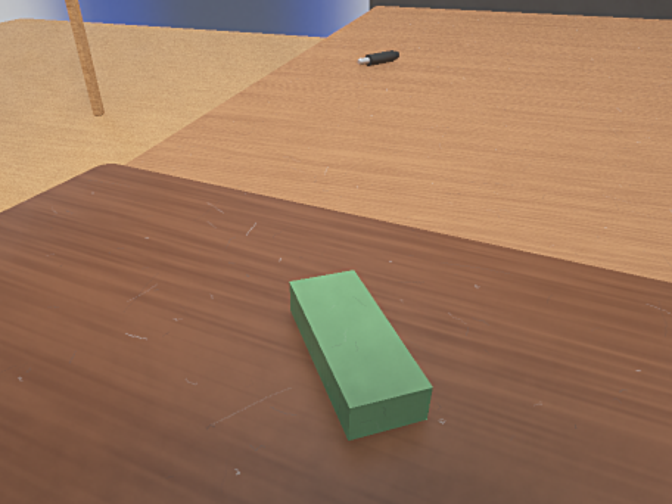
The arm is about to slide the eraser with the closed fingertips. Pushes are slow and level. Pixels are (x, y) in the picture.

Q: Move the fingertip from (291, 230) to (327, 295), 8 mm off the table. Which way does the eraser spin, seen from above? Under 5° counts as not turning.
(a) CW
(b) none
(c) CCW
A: b

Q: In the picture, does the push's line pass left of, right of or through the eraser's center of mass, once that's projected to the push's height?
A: Through it

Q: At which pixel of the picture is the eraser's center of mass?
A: (351, 343)

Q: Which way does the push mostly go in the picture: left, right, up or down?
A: down
